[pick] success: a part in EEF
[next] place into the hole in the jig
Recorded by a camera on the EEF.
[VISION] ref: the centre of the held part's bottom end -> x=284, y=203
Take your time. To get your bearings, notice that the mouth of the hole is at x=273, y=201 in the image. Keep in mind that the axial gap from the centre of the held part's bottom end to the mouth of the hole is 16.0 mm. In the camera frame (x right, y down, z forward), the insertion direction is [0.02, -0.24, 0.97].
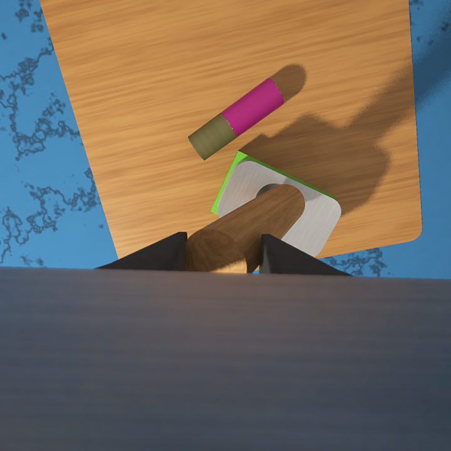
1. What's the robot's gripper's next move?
Swing the part's tail end 24° to the right and 3° toward the top of the picture, pivoting on its tip. Shift the part 4 mm to the left and 2 mm toward the bottom of the picture. Then slide it straight in.

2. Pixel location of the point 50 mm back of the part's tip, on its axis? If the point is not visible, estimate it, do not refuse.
x=258, y=225

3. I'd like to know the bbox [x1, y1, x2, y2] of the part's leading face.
[265, 184, 304, 222]

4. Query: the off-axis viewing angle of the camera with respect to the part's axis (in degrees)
18°

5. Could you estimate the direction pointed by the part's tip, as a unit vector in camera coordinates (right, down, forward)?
[0.43, -0.26, 0.87]

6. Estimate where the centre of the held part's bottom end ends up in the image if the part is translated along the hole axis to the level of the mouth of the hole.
x=280, y=199
